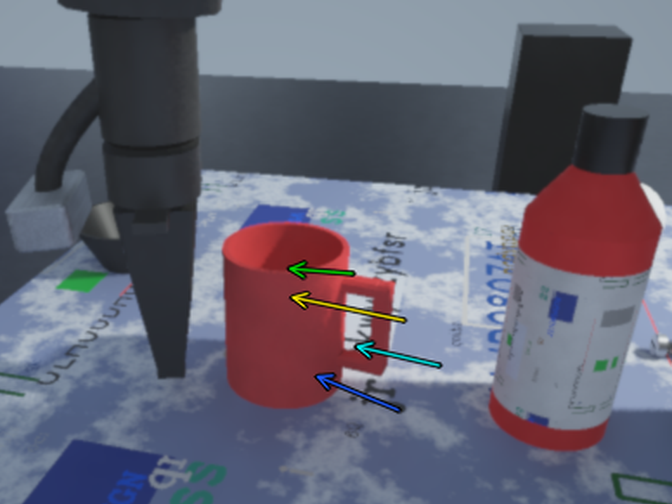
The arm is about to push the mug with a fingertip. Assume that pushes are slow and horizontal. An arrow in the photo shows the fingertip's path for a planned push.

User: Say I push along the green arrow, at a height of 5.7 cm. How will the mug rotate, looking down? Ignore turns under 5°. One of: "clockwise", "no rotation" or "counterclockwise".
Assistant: counterclockwise
